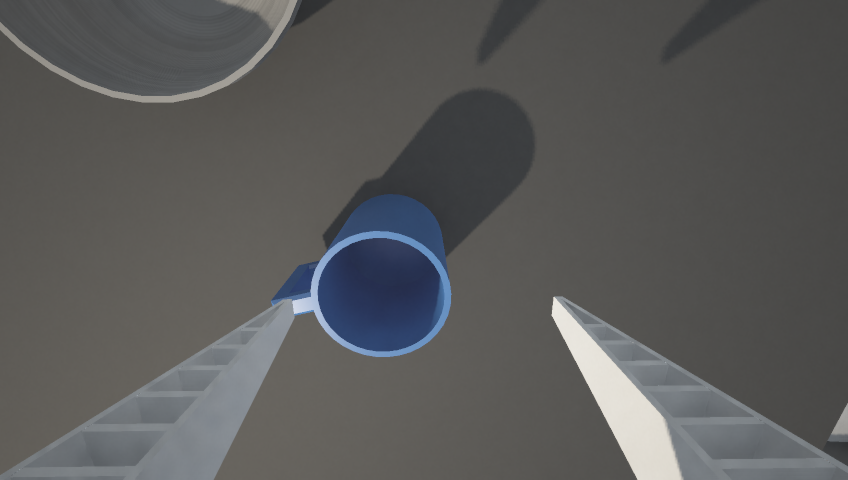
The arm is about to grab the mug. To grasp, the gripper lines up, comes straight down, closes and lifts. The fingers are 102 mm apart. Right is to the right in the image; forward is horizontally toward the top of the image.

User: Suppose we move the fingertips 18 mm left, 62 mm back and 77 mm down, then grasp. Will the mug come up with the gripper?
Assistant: No

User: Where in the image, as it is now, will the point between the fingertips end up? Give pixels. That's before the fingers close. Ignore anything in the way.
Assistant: (395, 333)

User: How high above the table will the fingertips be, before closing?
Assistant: 51 mm

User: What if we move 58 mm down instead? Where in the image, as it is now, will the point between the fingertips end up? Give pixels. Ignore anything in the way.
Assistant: (422, 254)

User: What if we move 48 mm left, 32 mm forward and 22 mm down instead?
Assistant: (308, 213)
